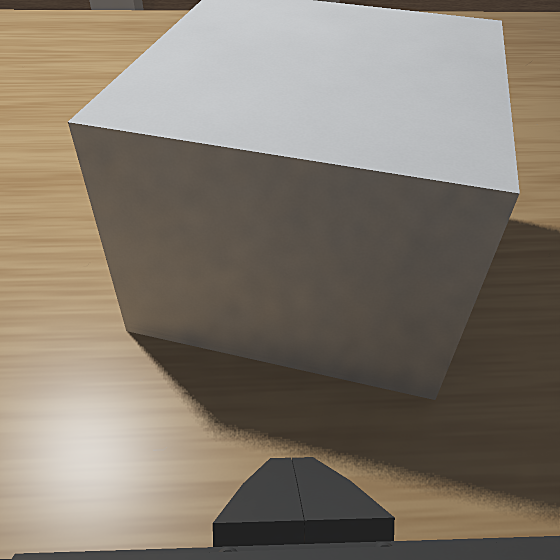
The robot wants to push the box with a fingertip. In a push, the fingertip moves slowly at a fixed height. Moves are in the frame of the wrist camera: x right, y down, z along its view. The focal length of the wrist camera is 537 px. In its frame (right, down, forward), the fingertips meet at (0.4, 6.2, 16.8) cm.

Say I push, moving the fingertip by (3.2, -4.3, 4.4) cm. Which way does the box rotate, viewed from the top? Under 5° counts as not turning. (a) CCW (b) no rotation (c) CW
a
